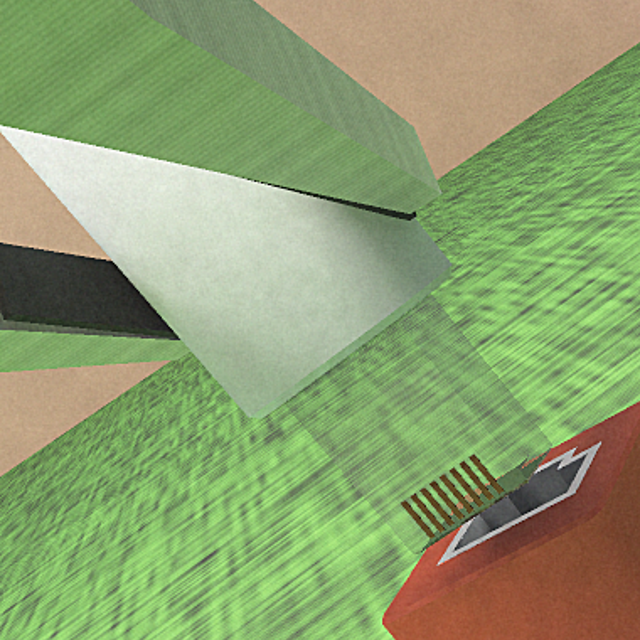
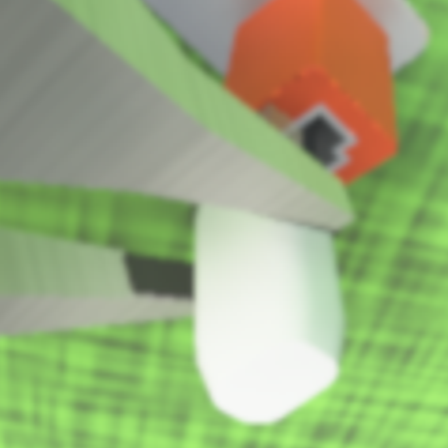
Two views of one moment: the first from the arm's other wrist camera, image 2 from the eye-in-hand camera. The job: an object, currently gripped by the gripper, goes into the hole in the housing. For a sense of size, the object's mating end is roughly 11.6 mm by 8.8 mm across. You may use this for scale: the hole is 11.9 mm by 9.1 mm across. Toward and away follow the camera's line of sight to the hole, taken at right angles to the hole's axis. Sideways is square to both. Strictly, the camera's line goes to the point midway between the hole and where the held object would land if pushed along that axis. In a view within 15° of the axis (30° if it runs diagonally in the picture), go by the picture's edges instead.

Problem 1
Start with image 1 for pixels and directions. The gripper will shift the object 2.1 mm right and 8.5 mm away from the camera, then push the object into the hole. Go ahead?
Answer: No. Swing the object's back end 2 degrees right and 5 degrees towards the camera, pivoting on its tip. Then make that move, and push it straight in.
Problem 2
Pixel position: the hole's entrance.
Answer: (520, 503)
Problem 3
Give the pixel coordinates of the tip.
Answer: (485, 501)
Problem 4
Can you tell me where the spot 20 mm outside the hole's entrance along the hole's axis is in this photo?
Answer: (372, 306)
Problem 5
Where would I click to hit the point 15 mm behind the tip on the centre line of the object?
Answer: (356, 346)
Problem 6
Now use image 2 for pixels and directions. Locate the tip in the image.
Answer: (256, 137)
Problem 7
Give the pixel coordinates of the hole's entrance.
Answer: (305, 145)
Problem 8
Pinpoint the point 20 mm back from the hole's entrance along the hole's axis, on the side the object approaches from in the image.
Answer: (302, 231)
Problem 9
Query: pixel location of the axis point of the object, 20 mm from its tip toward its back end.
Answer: (261, 225)
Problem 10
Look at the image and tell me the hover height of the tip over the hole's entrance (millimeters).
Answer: 4.0
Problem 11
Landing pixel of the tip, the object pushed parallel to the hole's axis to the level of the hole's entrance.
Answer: (258, 121)
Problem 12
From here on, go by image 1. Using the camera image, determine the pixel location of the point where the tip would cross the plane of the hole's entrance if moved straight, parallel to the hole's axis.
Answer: (516, 541)
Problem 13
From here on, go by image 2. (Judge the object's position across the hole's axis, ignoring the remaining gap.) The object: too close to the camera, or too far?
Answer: Too close
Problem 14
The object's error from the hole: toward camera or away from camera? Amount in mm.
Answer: Toward camera, 4.1 mm.
